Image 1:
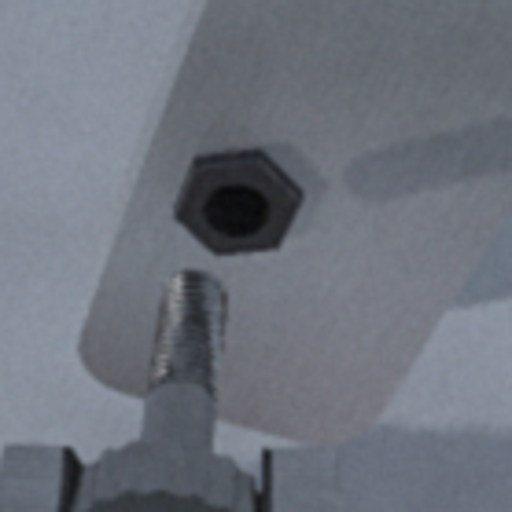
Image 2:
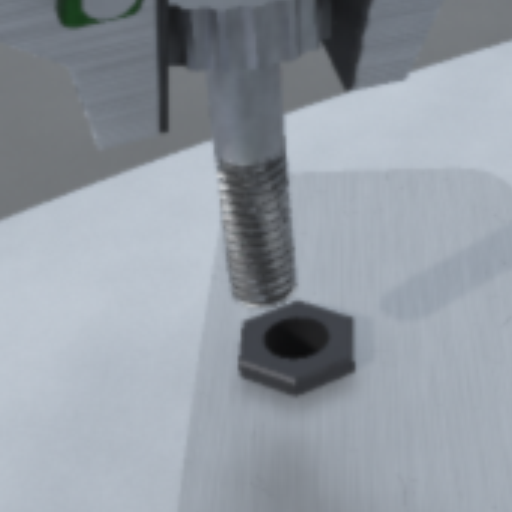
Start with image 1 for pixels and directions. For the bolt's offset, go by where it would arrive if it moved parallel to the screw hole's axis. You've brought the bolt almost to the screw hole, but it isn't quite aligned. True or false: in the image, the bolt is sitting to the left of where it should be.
True
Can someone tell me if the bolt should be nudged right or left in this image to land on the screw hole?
It should be nudged right.
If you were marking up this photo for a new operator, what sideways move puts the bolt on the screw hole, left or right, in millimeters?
Right, 3.9 mm
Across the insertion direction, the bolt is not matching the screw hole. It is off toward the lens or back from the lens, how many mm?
Back from the lens, 4.3 mm.
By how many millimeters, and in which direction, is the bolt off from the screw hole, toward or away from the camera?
4.3 mm away from the camera
